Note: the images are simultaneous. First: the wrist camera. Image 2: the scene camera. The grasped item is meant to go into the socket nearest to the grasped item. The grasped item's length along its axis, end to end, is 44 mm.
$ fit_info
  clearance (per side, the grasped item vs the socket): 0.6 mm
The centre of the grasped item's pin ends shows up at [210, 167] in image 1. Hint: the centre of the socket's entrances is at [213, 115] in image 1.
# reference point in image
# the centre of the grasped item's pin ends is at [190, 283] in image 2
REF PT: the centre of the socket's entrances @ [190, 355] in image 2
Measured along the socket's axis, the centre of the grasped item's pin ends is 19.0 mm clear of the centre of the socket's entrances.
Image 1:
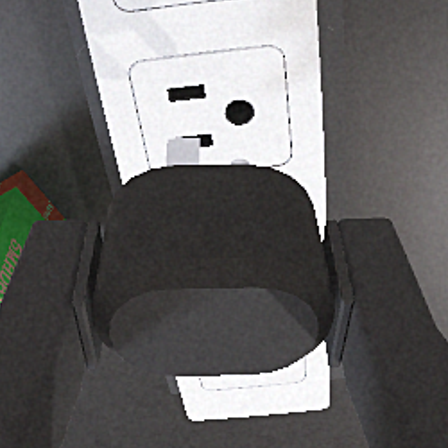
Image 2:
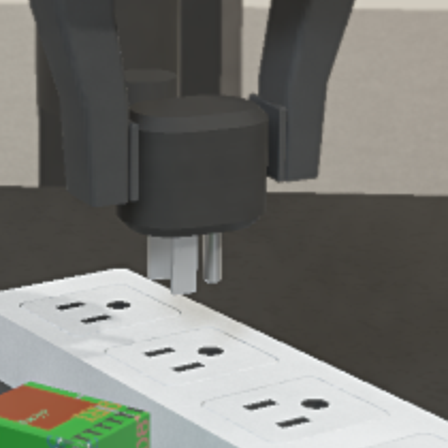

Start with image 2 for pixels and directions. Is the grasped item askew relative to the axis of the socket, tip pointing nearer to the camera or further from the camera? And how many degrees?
0.4° nearer

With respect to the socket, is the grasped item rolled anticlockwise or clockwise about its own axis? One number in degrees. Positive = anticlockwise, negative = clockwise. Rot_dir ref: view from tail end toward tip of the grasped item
-7.3

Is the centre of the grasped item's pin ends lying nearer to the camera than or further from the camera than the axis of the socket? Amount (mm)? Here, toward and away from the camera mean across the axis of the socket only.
1.2 mm nearer

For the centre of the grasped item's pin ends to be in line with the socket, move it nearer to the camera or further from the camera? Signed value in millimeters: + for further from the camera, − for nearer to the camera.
1.2
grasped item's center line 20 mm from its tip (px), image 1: [211, 231]
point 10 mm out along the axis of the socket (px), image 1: [213, 139]
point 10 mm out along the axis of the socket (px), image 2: [190, 317]
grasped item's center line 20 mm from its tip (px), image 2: [191, 204]
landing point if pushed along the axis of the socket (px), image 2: [190, 357]
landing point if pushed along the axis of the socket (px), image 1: [210, 119]

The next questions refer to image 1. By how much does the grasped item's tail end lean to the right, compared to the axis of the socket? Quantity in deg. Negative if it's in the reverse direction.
0.8

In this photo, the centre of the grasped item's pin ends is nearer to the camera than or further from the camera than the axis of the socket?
further

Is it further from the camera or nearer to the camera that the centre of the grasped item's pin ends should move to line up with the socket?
nearer
